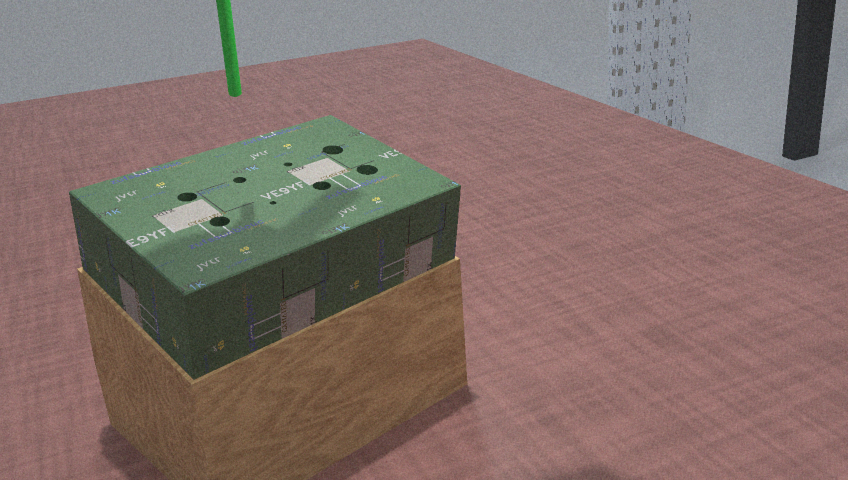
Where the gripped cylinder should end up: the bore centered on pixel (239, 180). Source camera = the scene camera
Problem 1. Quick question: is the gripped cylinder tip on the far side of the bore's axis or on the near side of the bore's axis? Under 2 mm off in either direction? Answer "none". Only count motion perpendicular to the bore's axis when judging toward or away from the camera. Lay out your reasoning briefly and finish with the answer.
Tip at (235, 94), bore at (239, 180)
Gap along the axis ≈ 40.9 mm
Pushed straight in, it lands at (241, 193)
Its miss has a component of 13.6 px to the near side
Scale that way ≈ 1.2 px/mm
Offset = 13.6 / 1.2 = 11.3 mm
Answer: Near side
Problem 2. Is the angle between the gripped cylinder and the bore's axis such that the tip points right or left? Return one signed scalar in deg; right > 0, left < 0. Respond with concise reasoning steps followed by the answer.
Tip at (235, 94)
30 mm back along its center line: (225, 16)
If it were straight, that would be at (230, 12)
The difference has a component of 5.1 px left
At about 2.99 px/mm, that's 5.1 / 2.99 = 1.7 mm
Its rear end leans asin(1.7 / 30) = 3° that way, so its tip points right
Answer: 3
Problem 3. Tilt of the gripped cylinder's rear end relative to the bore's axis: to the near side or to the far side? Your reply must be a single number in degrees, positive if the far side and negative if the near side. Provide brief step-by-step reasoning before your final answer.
Tip at (235, 94)
30 mm back along its center line: (225, 16)
If it were straight, that would be at (230, 12)
The difference has a component of 3.5 px to the near side
At about 0.9 px/mm, that's 3.5 / 0.9 = 3.9 mm
Its rear end leans asin(3.9 / 30) = 7° that way, so its tip points to the far side
Answer: -7
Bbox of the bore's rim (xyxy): [232, 176, 246, 183]
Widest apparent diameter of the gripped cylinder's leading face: 11 px
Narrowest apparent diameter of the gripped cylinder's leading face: 5 px
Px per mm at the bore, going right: 2.6
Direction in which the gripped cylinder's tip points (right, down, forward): [-0.03, 0.77, 0.64]
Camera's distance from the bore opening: 35.3 cm
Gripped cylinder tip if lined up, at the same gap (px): (233, 82)
